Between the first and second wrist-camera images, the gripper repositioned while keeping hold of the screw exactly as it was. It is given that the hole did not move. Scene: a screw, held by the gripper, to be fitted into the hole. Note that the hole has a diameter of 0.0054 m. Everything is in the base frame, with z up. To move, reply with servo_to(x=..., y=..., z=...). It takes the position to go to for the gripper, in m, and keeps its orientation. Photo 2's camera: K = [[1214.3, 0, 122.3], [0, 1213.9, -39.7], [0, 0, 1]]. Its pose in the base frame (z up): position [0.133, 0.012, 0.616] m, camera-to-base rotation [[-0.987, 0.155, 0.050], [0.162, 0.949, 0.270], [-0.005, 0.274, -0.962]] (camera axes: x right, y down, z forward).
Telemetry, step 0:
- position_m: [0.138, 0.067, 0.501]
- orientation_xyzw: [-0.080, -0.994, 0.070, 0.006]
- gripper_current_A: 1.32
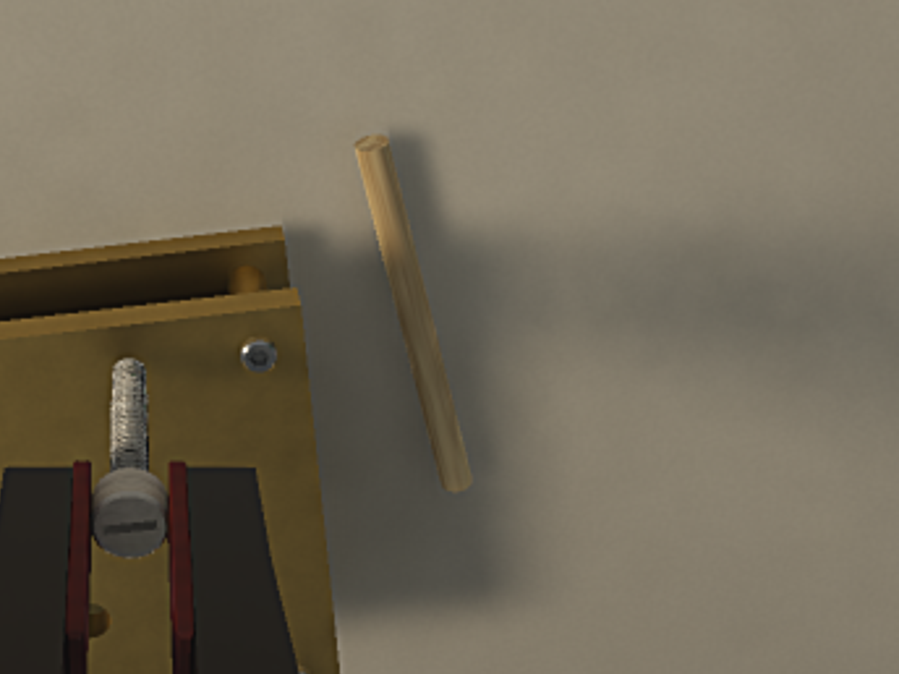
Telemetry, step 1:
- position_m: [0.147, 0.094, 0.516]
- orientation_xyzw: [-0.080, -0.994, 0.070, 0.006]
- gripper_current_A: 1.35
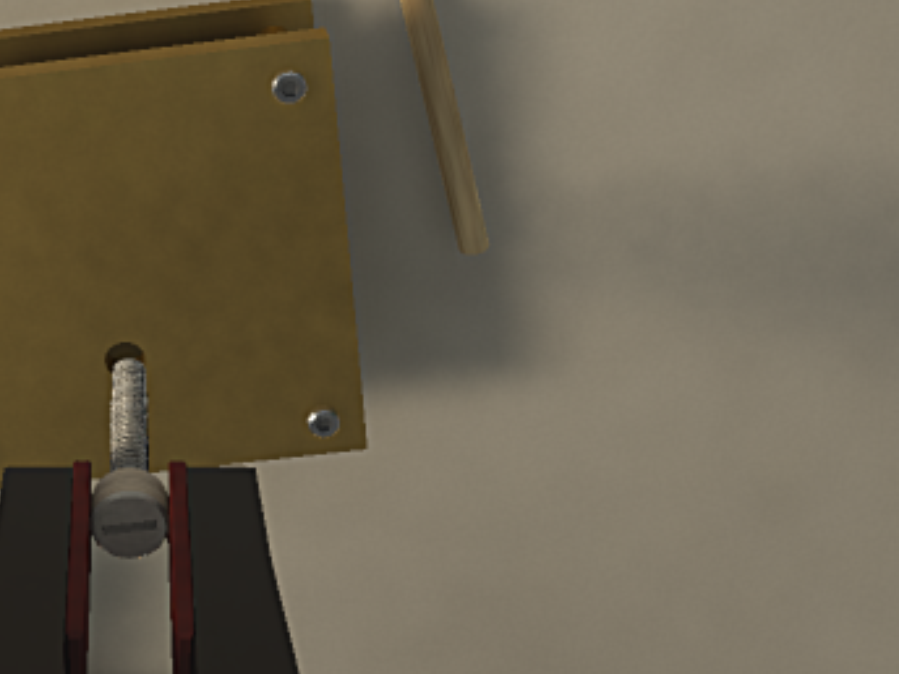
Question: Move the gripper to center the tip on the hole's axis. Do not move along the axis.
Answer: servo_to(x=0.149, y=0.104, z=0.516)

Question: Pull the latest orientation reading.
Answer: [-0.080, -0.994, 0.070, 0.006]
